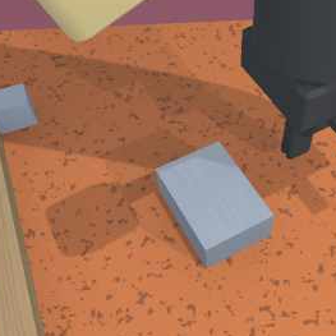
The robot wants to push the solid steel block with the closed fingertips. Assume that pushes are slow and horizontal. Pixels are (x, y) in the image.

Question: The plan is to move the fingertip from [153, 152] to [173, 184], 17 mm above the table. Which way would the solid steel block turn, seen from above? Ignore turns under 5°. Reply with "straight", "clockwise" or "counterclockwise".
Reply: counterclockwise
